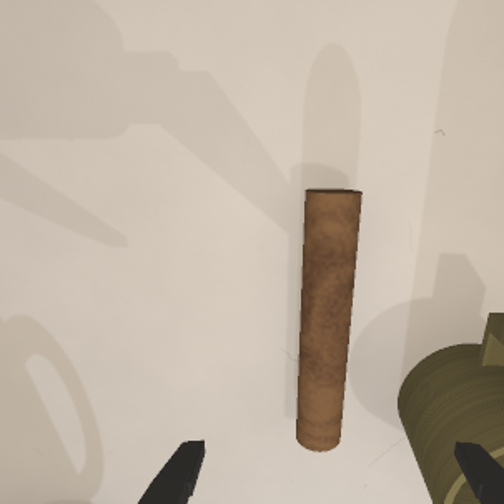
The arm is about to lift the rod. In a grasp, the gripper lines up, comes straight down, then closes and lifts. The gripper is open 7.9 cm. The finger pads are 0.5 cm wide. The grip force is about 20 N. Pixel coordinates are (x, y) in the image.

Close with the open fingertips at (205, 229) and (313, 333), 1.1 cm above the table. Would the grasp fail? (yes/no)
yes
